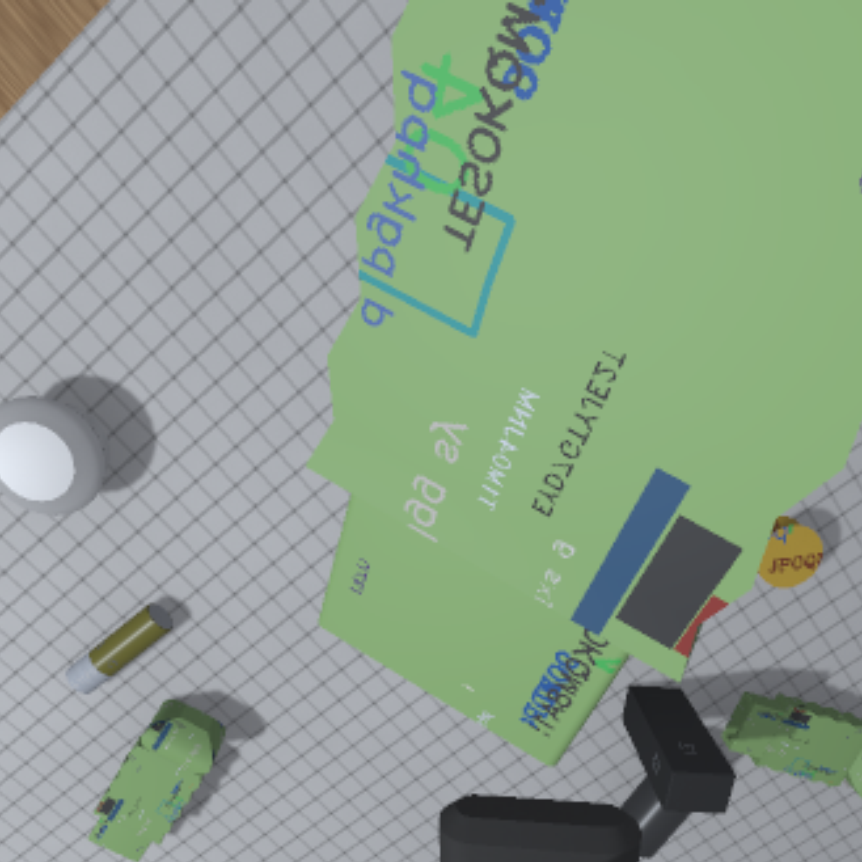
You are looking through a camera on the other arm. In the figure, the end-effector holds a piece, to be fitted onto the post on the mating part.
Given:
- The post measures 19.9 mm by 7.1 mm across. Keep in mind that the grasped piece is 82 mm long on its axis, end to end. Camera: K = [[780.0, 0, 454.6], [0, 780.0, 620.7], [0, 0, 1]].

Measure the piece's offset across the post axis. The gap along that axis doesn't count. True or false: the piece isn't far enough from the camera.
False
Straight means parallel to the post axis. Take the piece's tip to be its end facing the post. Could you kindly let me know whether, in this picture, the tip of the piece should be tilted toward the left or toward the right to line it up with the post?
The tip should be tilted toward the right.
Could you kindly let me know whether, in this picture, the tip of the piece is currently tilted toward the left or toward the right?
The tip is tilted toward the left.
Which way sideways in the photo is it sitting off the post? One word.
left
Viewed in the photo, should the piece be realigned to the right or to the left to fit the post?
Right
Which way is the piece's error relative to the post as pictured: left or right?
Left
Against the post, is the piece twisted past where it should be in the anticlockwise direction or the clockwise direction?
clockwise
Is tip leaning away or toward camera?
away
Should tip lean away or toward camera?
toward
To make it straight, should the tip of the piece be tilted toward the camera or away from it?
The tip should be tilted 17° toward the camera.
